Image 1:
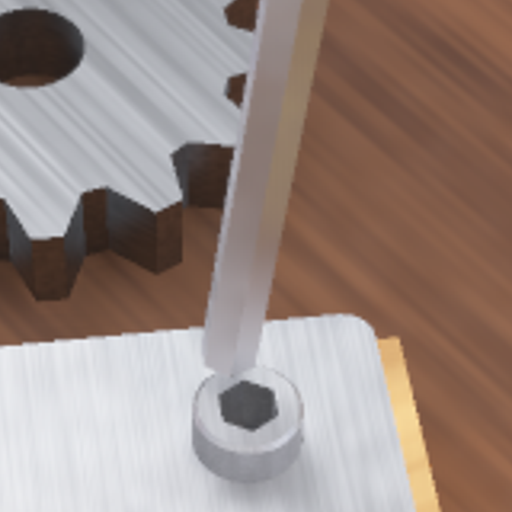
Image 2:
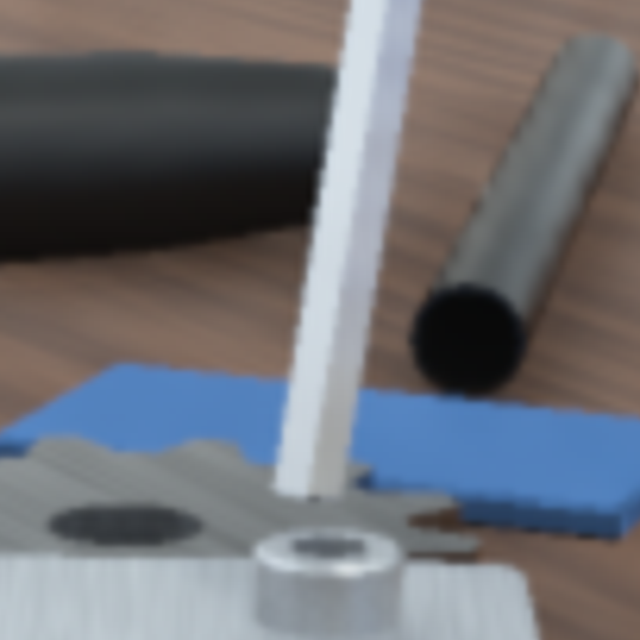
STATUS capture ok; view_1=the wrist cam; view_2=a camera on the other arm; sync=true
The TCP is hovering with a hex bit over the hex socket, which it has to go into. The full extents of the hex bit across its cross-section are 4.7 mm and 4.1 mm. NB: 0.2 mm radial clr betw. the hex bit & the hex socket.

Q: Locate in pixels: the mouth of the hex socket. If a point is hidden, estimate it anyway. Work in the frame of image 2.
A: [329, 547]
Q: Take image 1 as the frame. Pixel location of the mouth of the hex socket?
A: [248, 405]
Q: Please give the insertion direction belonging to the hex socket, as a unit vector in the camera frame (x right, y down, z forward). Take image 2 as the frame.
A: [-0.01, 0.96, 0.26]
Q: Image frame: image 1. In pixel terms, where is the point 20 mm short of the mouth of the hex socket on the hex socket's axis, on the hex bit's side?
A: [257, 231]
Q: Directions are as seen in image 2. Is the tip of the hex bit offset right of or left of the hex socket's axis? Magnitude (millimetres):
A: 1.4 mm left
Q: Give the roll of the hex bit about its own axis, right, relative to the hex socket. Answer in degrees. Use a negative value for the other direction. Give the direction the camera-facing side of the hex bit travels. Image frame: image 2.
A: -3
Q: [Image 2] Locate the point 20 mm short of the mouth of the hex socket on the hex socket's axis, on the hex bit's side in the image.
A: [336, 222]
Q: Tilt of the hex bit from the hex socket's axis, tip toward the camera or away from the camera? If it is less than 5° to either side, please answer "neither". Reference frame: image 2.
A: toward
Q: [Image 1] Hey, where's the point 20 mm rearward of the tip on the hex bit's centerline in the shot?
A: [265, 151]
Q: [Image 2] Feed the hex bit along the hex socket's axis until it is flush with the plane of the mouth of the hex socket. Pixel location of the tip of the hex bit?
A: [306, 533]
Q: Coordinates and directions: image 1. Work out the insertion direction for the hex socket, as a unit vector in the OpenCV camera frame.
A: [-0.02, 0.50, 0.86]
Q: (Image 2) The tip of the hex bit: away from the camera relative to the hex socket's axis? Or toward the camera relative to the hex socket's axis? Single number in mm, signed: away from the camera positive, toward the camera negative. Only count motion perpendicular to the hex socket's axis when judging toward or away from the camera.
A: 2.9
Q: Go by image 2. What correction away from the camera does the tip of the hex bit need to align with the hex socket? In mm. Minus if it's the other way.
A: -2.9
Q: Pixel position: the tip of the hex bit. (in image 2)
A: [307, 496]
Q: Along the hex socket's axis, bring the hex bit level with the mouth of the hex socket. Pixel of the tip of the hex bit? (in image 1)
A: [226, 378]
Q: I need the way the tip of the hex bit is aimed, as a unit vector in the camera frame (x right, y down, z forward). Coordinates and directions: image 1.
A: [-0.14, 0.63, 0.77]
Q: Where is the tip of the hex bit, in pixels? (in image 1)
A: [227, 359]
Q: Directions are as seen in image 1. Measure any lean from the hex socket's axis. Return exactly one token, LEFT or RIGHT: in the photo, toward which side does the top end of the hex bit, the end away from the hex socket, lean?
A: RIGHT
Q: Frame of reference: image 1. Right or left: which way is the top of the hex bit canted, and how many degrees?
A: Right, 6 degrees
